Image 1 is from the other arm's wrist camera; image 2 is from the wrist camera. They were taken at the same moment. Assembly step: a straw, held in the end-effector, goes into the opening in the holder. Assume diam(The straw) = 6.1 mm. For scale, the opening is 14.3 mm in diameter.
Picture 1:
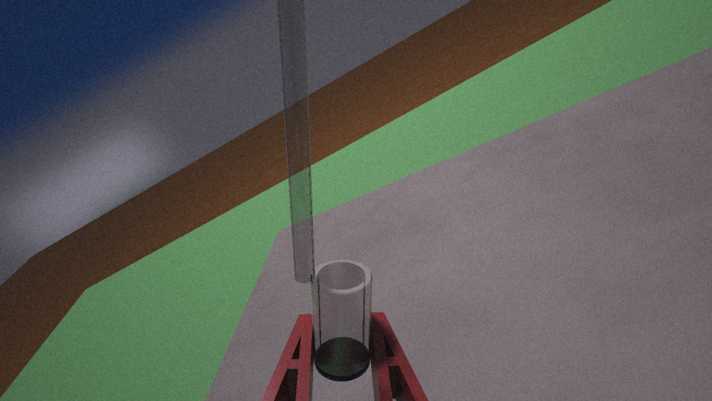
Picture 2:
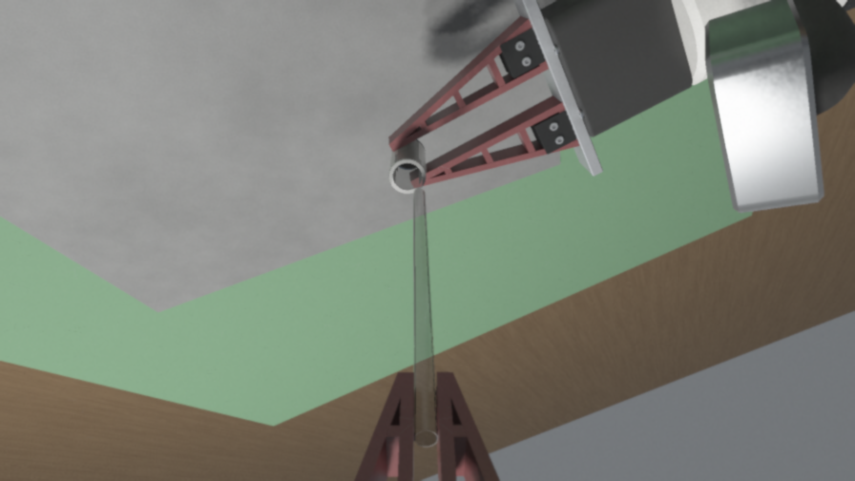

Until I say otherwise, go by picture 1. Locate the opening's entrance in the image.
(341, 275)

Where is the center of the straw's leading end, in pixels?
(304, 277)

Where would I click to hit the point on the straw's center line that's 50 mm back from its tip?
(296, 108)

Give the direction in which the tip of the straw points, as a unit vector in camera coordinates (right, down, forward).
[-0.01, 0.90, 0.43]

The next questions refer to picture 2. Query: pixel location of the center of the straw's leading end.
(419, 194)

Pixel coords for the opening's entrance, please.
(407, 176)

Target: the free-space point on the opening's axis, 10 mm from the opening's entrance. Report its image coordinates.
(407, 184)

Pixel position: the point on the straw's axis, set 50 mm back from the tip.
(420, 243)

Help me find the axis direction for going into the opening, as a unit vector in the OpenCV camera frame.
[-0.02, -0.49, 0.87]

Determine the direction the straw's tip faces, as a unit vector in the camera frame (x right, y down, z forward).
[-0.03, -0.48, 0.88]

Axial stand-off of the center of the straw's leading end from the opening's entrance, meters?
0.0002 m

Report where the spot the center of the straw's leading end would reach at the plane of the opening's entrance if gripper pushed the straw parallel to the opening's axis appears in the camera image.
(419, 194)

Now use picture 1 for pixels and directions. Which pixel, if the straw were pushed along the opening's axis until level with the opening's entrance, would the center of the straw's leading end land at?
(304, 277)

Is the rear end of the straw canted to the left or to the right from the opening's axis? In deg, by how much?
0°

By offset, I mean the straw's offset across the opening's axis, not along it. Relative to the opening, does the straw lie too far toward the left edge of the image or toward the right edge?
It lies too far toward the left edge.

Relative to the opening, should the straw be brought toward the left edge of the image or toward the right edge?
It should be brought toward the right edge.

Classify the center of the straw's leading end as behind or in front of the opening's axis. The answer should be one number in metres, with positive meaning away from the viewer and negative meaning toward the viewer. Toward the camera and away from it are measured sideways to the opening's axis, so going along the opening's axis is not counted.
-0.0004

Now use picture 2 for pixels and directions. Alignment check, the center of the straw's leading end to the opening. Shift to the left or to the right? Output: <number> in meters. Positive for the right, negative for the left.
-0.0059

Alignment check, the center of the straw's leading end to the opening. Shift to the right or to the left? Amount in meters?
left, 0.0059 m

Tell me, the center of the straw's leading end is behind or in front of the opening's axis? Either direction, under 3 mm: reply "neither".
behind

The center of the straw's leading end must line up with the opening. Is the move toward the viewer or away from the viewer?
toward
